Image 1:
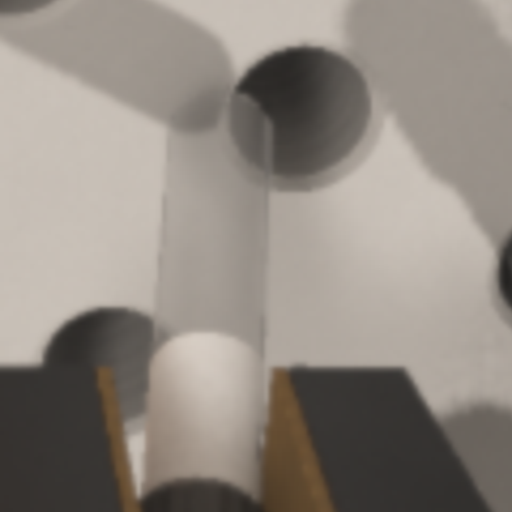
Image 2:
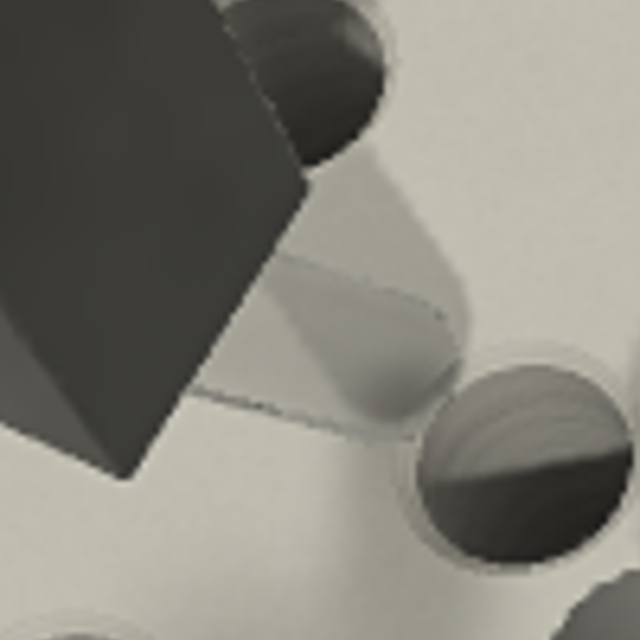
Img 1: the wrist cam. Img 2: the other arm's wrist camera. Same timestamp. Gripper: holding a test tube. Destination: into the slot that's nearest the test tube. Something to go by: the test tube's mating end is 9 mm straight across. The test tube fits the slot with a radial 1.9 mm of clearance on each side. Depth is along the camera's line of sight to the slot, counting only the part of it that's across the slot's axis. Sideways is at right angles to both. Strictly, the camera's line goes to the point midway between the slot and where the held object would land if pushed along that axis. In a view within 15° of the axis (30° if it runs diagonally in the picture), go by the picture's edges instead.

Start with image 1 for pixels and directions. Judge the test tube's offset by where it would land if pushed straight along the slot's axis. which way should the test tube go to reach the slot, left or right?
right

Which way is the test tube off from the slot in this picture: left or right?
left

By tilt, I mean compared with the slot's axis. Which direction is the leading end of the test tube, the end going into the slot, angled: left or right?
right

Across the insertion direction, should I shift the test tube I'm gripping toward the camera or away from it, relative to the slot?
I should shift it away from the camera.

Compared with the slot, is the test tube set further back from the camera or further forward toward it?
Further forward

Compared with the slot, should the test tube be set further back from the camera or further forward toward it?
Further back

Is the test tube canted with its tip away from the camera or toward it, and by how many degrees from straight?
Tip toward the camera, 15°
